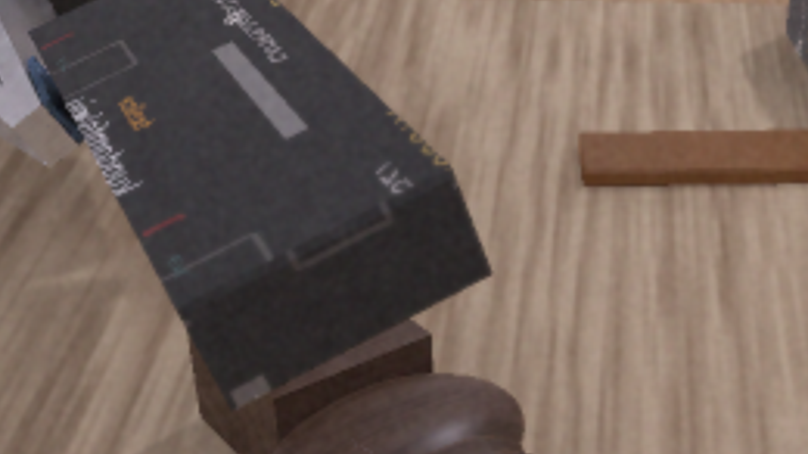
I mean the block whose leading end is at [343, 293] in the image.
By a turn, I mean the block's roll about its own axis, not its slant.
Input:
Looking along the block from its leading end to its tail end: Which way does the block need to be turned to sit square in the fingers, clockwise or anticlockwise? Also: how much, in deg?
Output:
Anticlockwise, 13°
